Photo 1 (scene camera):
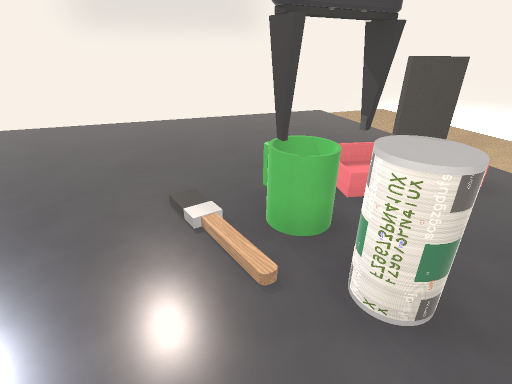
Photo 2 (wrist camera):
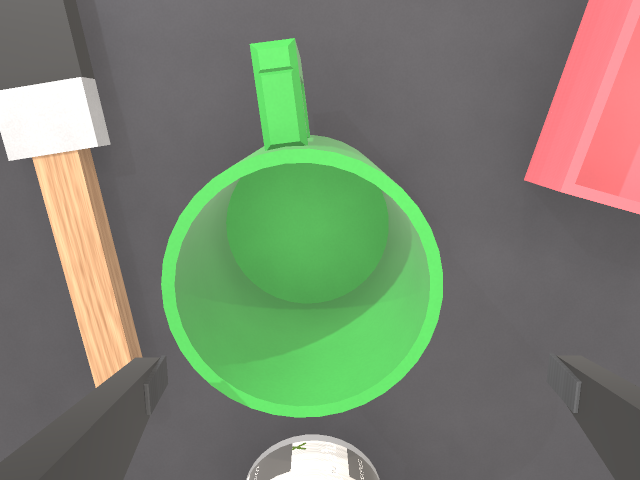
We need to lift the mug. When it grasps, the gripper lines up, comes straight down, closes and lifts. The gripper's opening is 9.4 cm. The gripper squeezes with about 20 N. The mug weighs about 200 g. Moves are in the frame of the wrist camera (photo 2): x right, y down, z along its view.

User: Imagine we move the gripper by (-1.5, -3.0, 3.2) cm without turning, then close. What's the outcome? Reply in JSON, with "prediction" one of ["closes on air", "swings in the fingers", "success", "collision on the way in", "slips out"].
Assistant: {"prediction": "success"}

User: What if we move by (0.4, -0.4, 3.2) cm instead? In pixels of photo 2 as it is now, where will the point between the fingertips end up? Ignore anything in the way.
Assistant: (364, 330)
